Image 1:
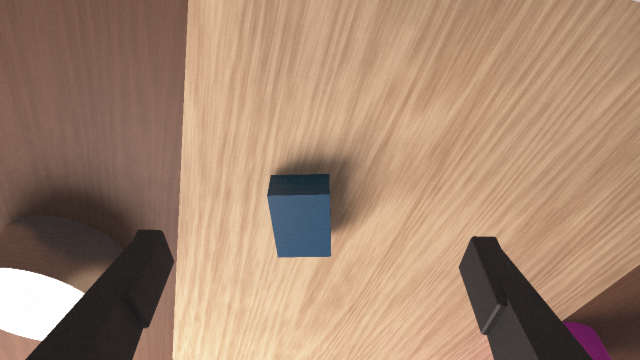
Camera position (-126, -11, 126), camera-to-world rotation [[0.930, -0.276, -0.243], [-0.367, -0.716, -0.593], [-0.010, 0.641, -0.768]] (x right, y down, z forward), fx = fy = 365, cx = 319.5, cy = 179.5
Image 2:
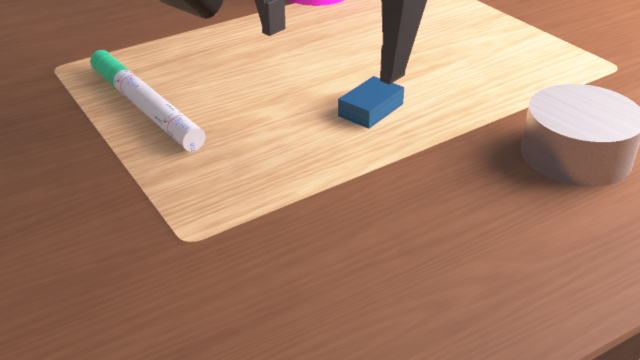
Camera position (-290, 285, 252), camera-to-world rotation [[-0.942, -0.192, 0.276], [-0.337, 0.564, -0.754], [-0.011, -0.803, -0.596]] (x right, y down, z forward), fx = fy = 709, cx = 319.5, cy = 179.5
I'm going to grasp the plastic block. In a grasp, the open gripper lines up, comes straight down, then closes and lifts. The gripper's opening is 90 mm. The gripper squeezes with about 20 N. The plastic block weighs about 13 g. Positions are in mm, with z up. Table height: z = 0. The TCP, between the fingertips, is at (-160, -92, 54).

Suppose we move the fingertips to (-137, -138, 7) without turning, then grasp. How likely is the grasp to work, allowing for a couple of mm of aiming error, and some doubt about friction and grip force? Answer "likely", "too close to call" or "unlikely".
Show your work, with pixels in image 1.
Open fingertips: (304, 218) and (498, 222)
Their height above the table: 7 mm
Way in: a finger hits the plastic block at (288, 216).
Answer: unlikely

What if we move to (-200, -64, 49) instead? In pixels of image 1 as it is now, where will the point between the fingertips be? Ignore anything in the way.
(155, 211)

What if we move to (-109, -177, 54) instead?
(508, 345)

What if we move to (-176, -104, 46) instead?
(286, 264)

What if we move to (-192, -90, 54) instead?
(220, 271)
